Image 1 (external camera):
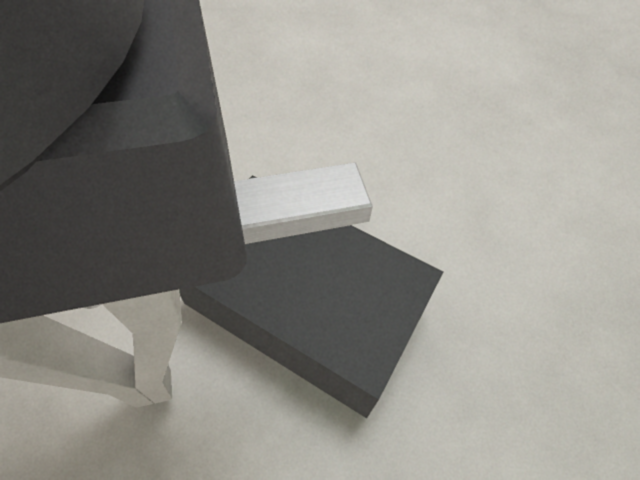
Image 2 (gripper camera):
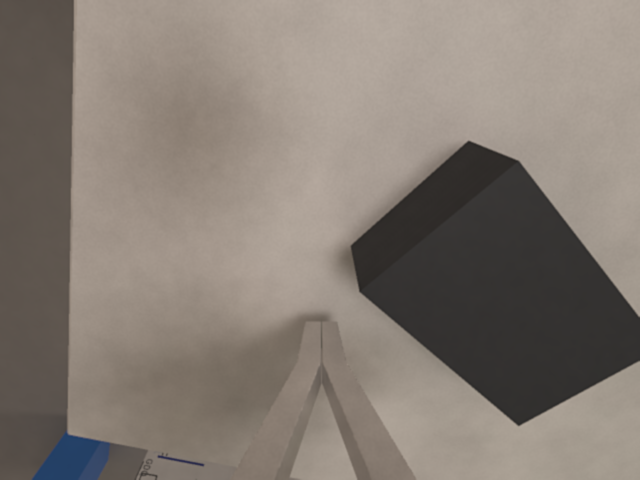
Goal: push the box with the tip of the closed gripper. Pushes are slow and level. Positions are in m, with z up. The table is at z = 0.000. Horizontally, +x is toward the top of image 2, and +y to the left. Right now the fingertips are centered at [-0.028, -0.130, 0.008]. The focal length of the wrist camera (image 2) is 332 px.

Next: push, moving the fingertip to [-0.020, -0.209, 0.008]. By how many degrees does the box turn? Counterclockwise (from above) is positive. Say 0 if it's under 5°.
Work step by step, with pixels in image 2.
The push goes from [321, 332] to [523, 315].
In image 2, it goes mostly right.
The center of mass is at [495, 293]. Projected to the push's height, it's at [485, 281].
The push's line passes below the center of mass.
Pushing right, below the center of mass, turns it counterclockwise.
Answer: 34
